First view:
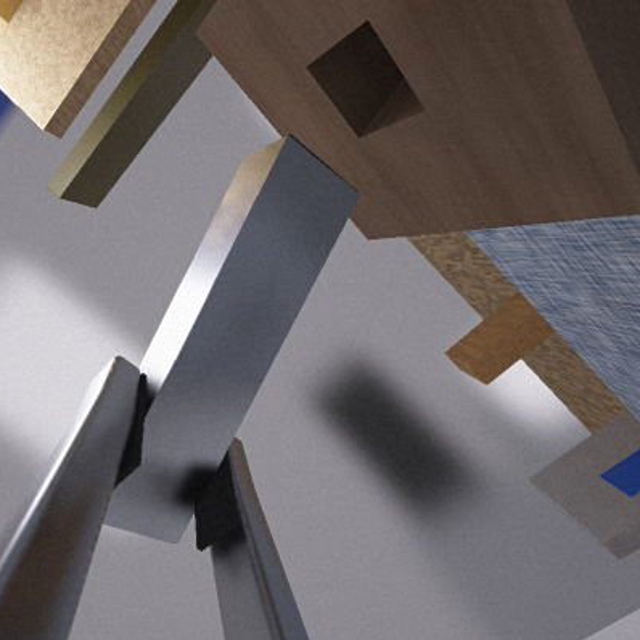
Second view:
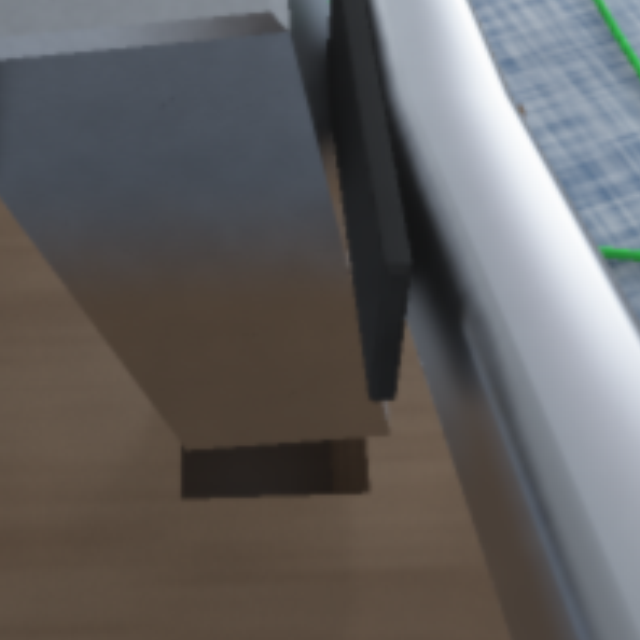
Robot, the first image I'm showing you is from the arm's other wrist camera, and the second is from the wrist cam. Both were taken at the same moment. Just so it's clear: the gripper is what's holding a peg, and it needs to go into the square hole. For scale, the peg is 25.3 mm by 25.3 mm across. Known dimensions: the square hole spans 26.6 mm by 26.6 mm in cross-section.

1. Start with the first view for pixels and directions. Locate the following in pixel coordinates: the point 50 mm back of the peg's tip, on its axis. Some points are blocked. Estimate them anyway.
[217, 334]
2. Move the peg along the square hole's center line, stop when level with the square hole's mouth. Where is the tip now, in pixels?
[363, 87]
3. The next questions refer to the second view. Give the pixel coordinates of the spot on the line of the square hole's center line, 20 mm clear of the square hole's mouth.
[281, 360]
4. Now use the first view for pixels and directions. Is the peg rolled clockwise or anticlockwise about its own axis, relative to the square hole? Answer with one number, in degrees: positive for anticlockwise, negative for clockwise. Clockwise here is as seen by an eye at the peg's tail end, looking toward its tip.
0
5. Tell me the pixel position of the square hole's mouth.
[362, 87]
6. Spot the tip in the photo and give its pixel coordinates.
[300, 172]
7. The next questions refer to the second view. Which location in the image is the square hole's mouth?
[272, 399]
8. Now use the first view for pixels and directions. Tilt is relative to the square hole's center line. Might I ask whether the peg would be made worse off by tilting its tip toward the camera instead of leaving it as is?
Yes
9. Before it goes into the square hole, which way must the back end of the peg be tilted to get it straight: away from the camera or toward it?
The back end must be tilted 4° toward the camera.
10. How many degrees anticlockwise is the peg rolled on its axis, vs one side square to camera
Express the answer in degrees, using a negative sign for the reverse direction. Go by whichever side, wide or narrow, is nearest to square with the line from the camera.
-23
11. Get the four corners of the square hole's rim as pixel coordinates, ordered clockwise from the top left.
[305, 67], [367, 19], [425, 110], [358, 138]
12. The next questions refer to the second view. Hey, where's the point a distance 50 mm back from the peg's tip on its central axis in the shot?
[225, 196]
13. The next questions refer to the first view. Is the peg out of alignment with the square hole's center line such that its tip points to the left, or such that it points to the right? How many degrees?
Left, 10°
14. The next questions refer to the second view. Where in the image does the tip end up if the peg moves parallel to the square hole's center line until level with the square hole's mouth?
[271, 402]
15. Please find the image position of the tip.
[284, 342]
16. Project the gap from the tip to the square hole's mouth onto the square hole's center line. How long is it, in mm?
30 mm
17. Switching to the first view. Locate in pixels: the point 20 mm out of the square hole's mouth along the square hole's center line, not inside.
[320, 144]
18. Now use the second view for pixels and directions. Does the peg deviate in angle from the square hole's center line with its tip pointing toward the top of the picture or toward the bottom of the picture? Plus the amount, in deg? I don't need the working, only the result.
0°
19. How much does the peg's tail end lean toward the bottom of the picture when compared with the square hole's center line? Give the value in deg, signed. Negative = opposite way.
0
